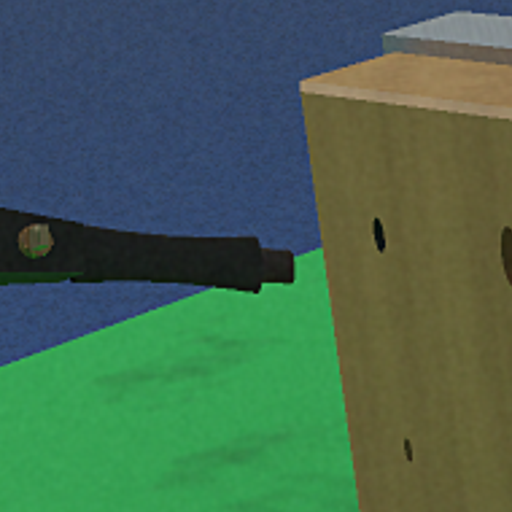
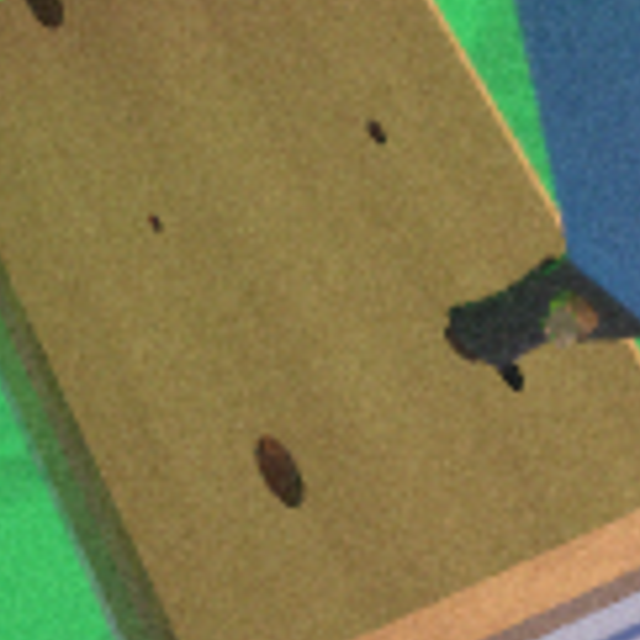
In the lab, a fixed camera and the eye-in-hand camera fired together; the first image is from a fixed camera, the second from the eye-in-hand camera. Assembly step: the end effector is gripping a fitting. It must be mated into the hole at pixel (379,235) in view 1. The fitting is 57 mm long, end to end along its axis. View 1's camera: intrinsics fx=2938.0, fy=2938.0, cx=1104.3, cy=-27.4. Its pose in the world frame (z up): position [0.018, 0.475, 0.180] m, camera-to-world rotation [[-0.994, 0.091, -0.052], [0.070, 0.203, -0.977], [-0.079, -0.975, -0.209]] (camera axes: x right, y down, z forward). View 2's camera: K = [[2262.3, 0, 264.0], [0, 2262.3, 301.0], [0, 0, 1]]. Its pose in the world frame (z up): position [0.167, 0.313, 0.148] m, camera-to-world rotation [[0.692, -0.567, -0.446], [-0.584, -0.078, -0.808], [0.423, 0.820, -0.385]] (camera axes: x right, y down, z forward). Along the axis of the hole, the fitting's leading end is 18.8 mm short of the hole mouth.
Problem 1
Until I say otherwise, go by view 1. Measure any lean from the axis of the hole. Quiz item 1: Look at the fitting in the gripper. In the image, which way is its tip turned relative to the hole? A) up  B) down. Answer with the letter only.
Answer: B
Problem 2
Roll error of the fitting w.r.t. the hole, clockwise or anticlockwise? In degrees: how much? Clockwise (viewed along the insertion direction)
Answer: Can't tell exactly from this view: probably between 0° and 31° anticlockwise. I'd look again from closer, or from another side.
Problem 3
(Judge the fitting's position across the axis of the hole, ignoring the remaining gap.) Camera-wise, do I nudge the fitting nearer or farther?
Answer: farther
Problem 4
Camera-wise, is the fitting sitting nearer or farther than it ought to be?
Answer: nearer
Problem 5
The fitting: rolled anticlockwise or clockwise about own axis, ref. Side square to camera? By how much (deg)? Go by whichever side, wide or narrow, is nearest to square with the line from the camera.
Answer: Unclear from this view: probably between 9° anticlockwise and 41° anticlockwise. A closer look or another angle would help.
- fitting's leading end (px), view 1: (291, 267)
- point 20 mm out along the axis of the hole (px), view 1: (241, 285)
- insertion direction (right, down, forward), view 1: [0.59, -0.21, 0.78]
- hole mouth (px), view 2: (509, 370)
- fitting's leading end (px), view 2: (460, 345)
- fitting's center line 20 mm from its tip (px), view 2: (542, 307)
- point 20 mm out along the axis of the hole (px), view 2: (533, 273)
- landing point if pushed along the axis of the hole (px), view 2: (443, 431)
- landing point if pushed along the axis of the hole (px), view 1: (421, 219)
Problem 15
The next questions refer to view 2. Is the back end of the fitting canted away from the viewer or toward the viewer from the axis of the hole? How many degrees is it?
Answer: 13° toward
